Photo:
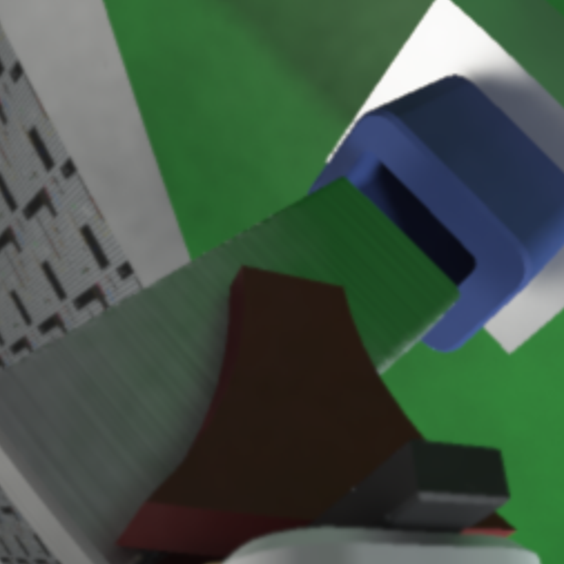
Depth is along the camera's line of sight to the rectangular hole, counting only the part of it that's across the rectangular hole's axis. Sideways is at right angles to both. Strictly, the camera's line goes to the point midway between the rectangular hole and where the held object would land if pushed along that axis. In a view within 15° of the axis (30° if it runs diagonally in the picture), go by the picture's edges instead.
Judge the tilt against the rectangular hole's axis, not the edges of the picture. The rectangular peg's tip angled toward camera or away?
toward
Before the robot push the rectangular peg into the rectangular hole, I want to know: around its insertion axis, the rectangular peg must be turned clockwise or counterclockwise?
Clockwise
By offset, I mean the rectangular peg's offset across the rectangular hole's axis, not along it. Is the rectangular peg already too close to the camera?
Yes
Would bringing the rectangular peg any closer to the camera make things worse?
Yes
